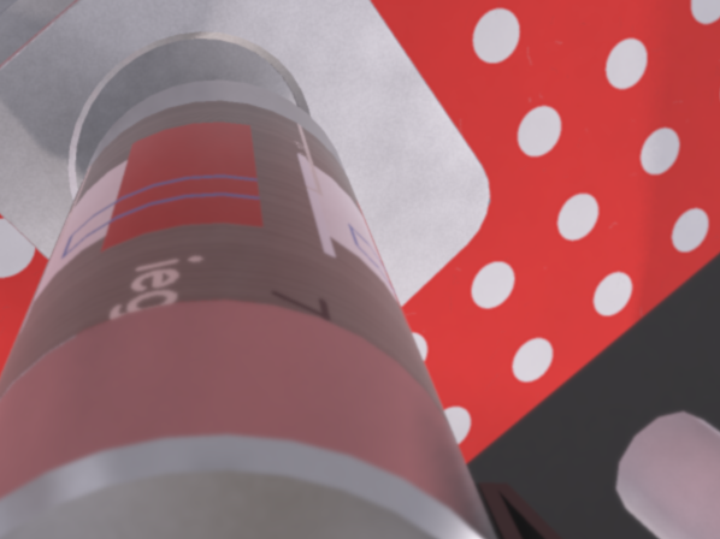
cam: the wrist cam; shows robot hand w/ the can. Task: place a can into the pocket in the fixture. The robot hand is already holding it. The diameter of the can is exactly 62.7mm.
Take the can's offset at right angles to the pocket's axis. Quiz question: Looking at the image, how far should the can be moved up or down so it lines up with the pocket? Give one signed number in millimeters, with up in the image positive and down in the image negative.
+2.6 mm

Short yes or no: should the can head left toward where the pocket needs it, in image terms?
No

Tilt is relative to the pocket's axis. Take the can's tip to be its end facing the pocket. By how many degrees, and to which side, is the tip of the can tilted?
19° to the right

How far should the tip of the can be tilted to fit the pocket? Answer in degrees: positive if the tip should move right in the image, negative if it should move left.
-19°
